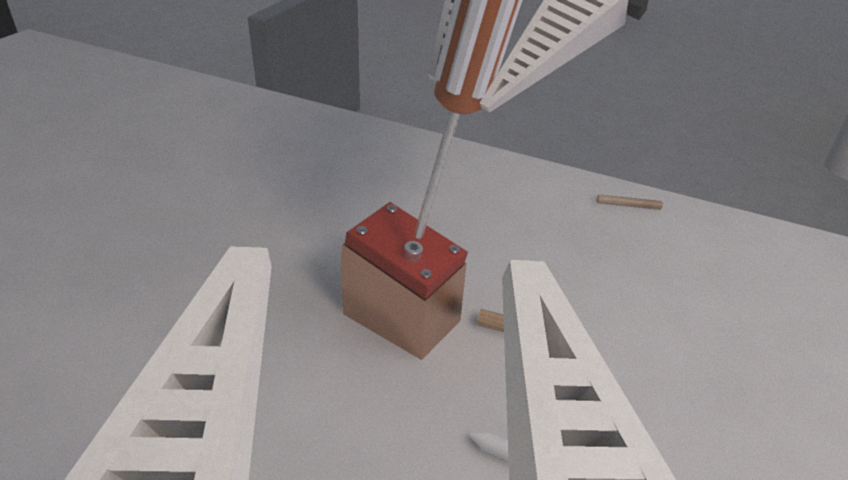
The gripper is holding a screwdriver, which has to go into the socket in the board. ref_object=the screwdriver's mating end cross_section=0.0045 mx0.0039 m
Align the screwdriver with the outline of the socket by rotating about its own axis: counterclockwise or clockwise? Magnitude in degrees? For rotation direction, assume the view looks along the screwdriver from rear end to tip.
Unclear from this view: somewhere between 18 degrees clockwise and 19 degrees counterclockwise. A closer look or another angle would help.
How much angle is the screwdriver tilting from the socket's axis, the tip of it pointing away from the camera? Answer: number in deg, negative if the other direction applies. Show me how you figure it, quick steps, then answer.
If it were straight, the screwdriver would be seen about 47° from end-on
It's seen about 49° from end-on
Its rear end leans 49 - 47 = 2° away from the camera, so its tip points towards the camera
So: -2
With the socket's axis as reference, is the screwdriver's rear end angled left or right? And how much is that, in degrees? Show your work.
Tip at (418, 235)
50 mm back along its center line: (443, 152)
If it were straight, that would be at (438, 152)
The difference has a component of 4.8 px right
At about 2.33 px/mm, that's 4.8 / 2.33 = 2.1 mm
Its rear end leans asin(2.1 / 50) = 2° that way, so its tip points left
So: 2 degrees right
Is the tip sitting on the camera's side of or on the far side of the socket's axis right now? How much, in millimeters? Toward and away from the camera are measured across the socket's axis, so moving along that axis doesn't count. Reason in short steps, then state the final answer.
Tip at (418, 235), socket at (413, 246)
Gap along the axis ≈ 7.1 mm
Pushed straight in, it lands at (415, 246)
Its miss has a component of 1.0 px away from the camera
Scale that way ≈ 1.41 px/mm
Offset = 1.0 / 1.41 = 0.7 mm
So: 0.7 mm to the far side
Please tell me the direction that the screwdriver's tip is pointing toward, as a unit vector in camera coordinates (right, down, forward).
[-0.22, 0.72, 0.66]
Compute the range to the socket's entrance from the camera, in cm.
31.3 cm
